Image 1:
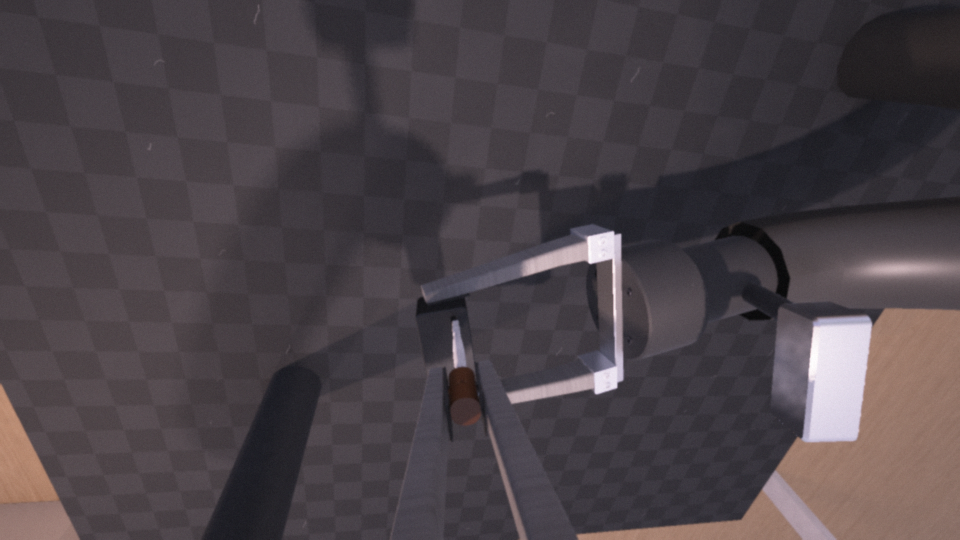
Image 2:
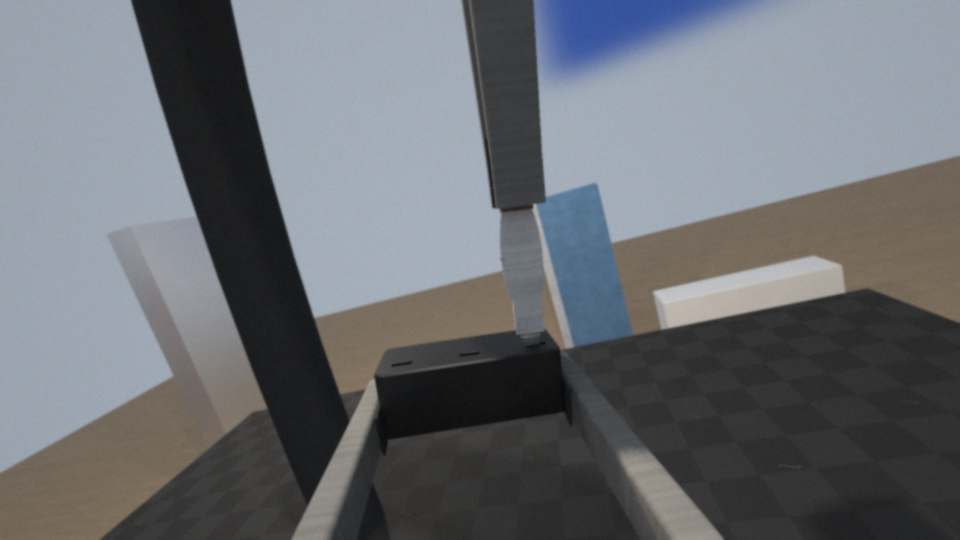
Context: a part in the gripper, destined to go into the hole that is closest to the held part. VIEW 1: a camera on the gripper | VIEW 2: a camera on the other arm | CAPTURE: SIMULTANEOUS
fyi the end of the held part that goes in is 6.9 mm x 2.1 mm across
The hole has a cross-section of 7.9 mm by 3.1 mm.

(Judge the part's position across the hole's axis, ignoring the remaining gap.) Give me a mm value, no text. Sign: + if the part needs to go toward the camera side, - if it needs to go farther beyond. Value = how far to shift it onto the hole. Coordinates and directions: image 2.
-0.9
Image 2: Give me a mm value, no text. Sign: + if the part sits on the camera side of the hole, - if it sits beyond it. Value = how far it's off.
0.9
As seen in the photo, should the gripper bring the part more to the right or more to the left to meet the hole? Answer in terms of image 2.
It should bring it more to the right.
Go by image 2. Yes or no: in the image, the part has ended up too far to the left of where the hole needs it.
Yes
